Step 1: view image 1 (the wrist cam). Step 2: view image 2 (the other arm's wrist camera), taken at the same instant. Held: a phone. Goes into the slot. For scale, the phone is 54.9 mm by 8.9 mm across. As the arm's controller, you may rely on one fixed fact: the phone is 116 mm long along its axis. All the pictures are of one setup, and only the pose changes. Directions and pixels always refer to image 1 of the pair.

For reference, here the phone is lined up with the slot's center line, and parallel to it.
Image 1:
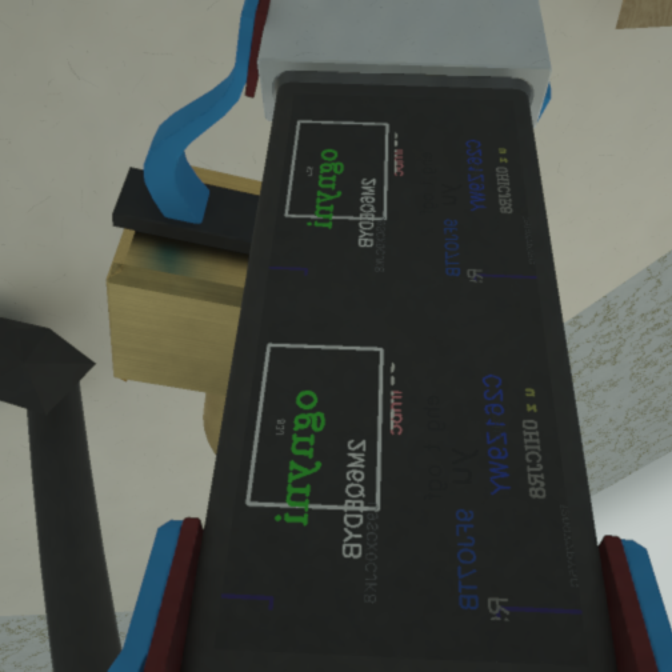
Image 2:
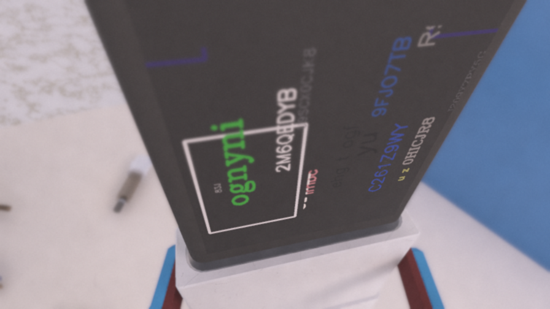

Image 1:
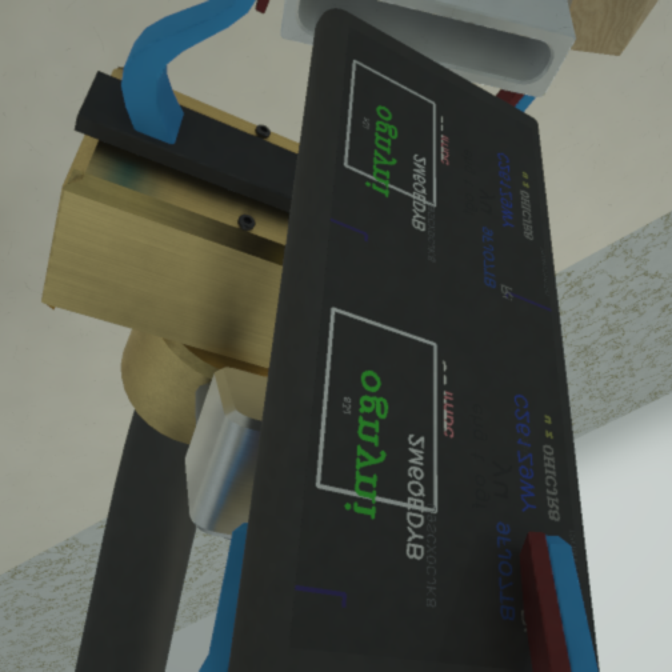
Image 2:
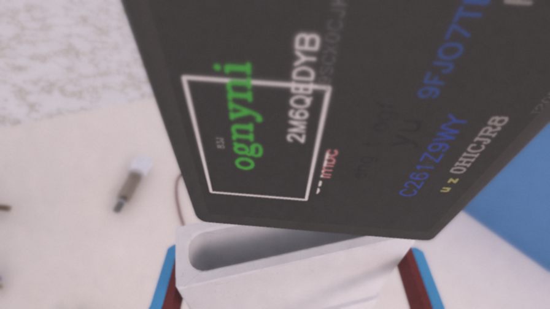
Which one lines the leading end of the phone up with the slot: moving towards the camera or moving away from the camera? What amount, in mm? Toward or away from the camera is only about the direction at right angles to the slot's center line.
3.1 mm towards
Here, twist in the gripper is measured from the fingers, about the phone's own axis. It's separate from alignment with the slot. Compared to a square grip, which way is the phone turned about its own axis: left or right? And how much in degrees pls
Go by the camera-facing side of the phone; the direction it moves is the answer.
30° right
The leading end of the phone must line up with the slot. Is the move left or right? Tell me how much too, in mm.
1.2 mm left
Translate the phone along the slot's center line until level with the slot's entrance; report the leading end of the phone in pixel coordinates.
[432, 50]

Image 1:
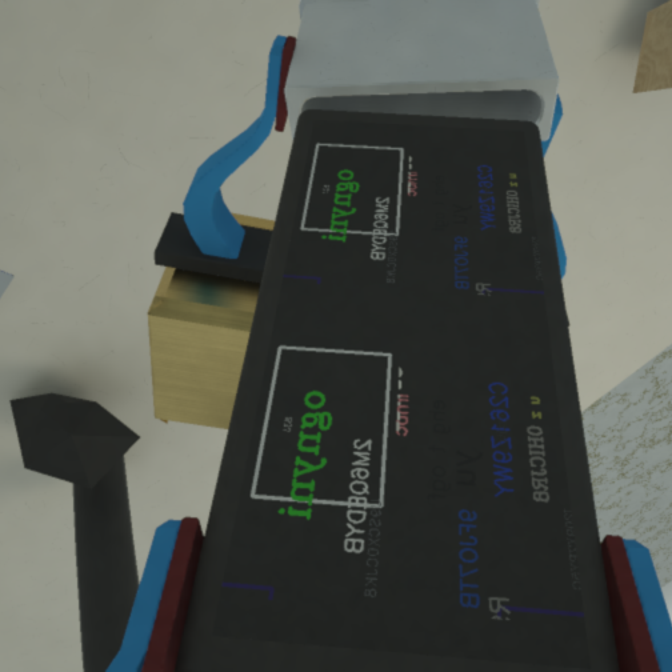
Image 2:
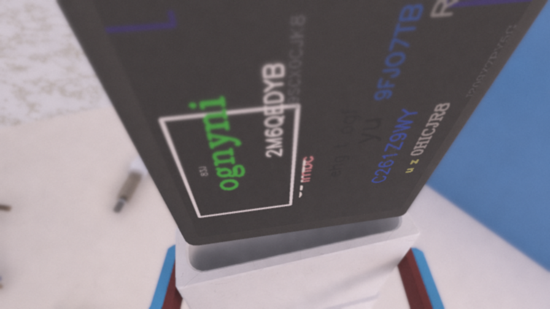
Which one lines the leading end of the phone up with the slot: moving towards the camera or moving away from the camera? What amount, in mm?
0.4 mm away
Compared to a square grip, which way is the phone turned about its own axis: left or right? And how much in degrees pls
0°
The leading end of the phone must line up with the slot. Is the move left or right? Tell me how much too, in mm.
0.5 mm right
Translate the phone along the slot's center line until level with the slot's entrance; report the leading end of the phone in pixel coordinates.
[417, 113]
